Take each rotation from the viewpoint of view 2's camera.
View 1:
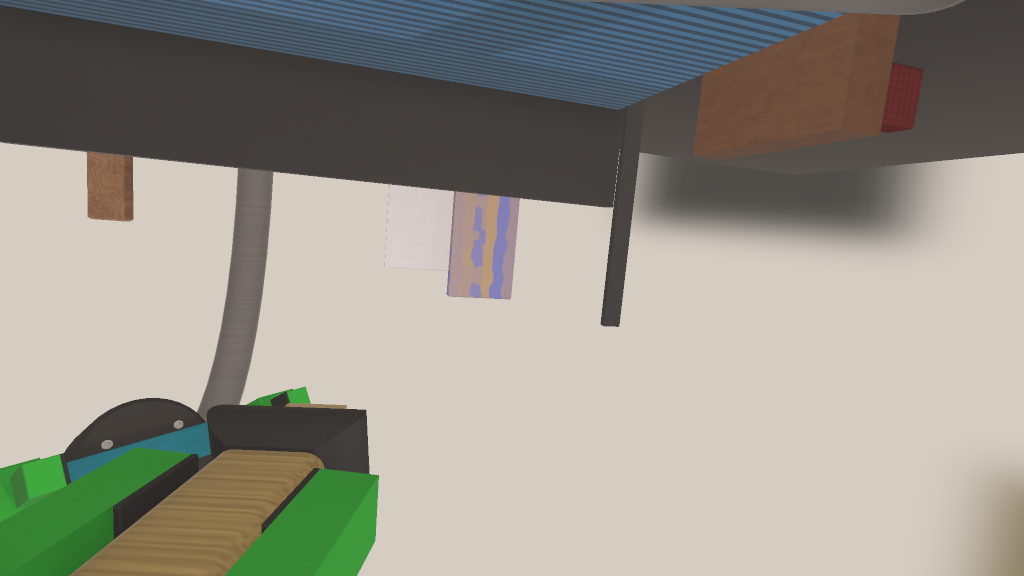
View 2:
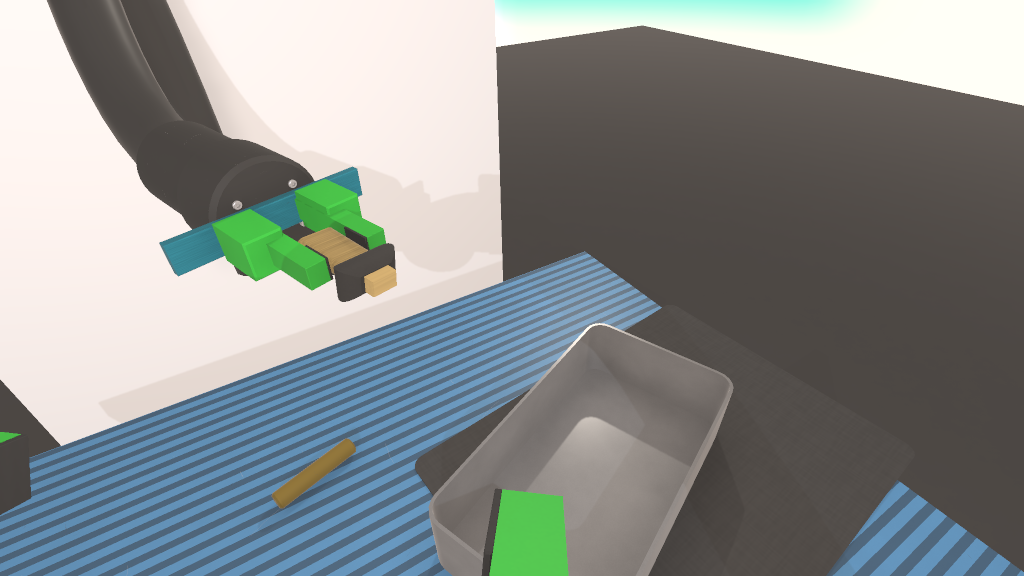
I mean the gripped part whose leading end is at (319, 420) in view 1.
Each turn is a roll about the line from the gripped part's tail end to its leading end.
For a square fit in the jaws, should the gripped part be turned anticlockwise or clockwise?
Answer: Anticlockwise
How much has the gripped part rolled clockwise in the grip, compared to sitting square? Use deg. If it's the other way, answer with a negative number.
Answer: 4.3
